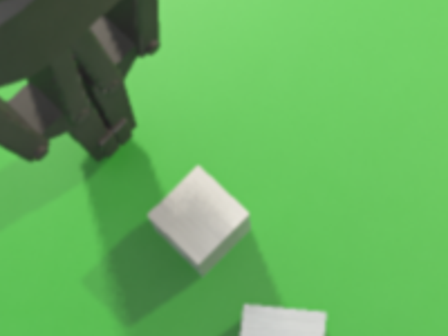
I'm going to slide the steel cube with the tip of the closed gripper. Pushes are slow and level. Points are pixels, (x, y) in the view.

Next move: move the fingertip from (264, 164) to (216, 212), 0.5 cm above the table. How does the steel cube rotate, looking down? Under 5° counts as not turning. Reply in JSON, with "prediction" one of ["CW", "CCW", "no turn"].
{"prediction": "no turn"}
